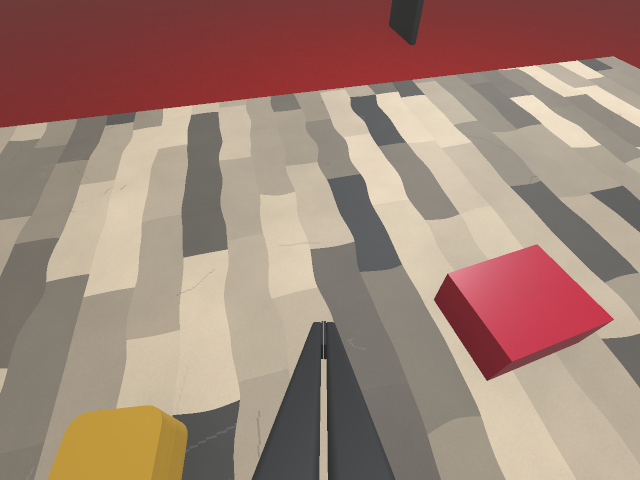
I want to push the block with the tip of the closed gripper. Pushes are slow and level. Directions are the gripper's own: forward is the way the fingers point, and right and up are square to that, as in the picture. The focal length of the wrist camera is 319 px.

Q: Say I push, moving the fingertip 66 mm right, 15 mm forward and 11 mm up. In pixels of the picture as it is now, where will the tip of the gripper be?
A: [479, 287]

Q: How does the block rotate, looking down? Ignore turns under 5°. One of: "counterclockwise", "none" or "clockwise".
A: clockwise
